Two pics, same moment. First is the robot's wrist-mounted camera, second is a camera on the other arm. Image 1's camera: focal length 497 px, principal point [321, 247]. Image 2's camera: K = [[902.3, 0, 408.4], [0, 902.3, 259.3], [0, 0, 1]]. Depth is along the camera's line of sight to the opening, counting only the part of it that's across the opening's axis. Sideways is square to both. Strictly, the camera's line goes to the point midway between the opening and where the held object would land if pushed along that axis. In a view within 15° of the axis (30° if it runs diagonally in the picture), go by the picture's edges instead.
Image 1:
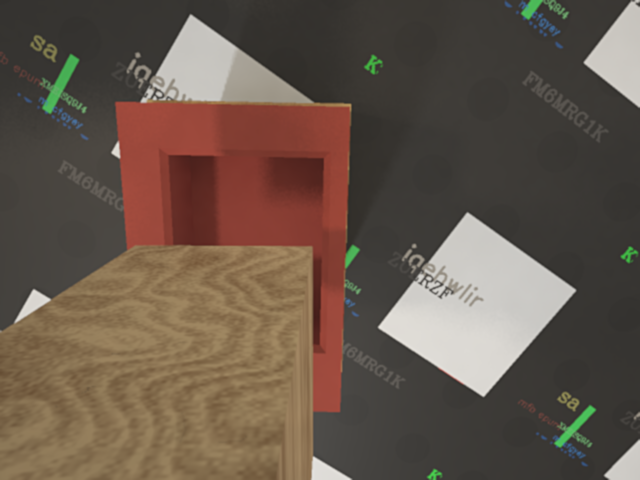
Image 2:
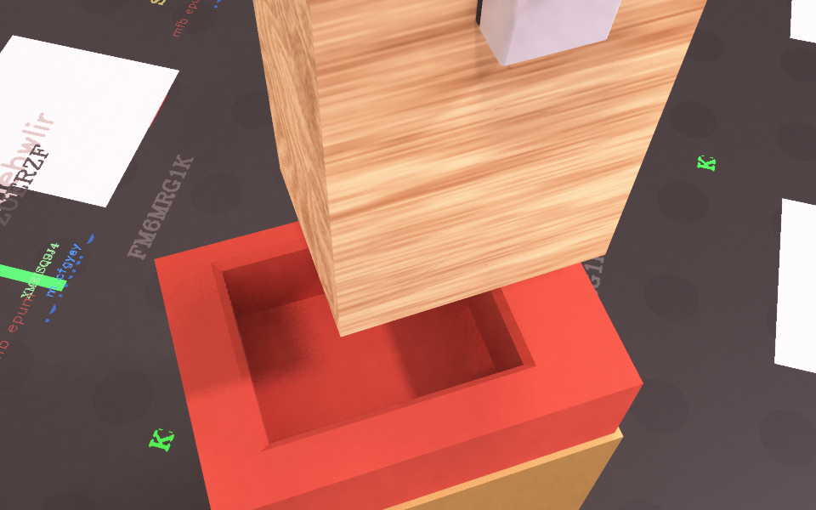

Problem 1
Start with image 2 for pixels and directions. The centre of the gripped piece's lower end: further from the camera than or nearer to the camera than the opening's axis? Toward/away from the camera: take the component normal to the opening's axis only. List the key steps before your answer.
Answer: Image 2: tip at [438, 212], opening at [368, 312]
Image 1: tip at [229, 352], opening at [246, 256]
Let g be the gap along the axis, d the offset away from image 2's camera, and s the offset to the right in image 2
s ≈ 14.7 mm
In image 2 it looks 19.8 mm out along the axis: 0.48 g + 0.88 d - 0.06 s = 19.8
In image 1 it looks 8.2 mm across the axis (right is positive): 0.99 d + 0.17 s = 8.2
Solving: g = 32.5 mm, d = 5.8 mm
Answer: further

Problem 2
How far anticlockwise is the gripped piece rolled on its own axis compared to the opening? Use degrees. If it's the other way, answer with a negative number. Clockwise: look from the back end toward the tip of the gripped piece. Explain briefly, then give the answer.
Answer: Across its tip, its midline runs from [312, 249] to [557, 178]
Matched to the opening, that would run from [311, 247] to [558, 180]
So it's rolled about 1° anticlockwise
Answer: 1

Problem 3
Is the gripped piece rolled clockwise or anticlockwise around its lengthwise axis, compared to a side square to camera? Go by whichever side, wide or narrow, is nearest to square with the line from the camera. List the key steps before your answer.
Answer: Across its tip, its midline runs from [312, 249] to [557, 178]
Square to the camera, that would run from [308, 201] to [569, 224]
So it's rolled about 25° anticlockwise
Answer: anticlockwise

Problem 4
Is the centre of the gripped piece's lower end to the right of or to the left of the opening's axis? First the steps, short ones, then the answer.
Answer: Tip at [438, 212], opening at [368, 312]
Gap along the axis ≈ 32.7 mm
Pushed straight in, it lands at [431, 292]
Its miss has a component of 62.9 px to the right
Scale that way ≈ 4.28 px/mm
Offset = 62.9 / 4.28 = 14.7 mm
Answer: right

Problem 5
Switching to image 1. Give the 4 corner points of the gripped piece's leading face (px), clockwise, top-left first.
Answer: [140, 247], [309, 248], [310, 447], [158, 445]

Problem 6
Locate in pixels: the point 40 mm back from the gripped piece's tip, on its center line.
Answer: [182, 460]

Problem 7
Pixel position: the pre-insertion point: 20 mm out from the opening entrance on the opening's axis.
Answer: [235, 276]

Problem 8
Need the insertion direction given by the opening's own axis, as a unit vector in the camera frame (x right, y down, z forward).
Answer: [0.01, -0.25, 0.97]

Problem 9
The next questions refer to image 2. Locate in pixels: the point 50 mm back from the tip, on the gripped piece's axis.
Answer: [455, 33]

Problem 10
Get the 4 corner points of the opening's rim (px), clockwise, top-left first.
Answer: [220, 267], [454, 204], [524, 361], [267, 440]

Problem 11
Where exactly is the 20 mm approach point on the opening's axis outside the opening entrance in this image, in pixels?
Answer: [366, 267]

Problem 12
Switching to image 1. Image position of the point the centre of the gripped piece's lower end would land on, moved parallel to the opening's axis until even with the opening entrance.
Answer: [249, 305]
